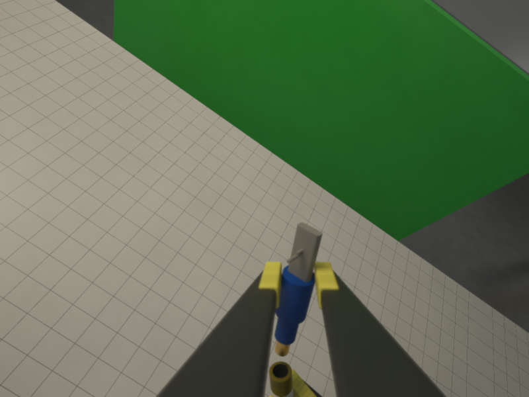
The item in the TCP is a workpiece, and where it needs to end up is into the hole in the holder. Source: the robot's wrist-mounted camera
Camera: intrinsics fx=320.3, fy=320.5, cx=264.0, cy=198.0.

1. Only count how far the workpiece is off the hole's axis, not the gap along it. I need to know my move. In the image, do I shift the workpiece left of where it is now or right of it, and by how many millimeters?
Left of it, 1.2 mm
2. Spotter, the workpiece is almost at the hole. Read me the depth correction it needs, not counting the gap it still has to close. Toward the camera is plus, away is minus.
+4.5 mm
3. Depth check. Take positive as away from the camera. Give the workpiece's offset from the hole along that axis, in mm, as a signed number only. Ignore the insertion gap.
+4.5
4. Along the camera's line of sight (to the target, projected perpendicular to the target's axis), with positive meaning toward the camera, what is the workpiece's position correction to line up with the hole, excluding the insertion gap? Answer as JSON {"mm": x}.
{"mm": 4.5}
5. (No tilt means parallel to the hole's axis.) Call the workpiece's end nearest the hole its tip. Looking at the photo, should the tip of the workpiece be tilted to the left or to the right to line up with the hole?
To the right.
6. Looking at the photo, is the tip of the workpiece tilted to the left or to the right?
To the left.
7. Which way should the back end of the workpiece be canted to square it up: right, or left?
It should be canted left.
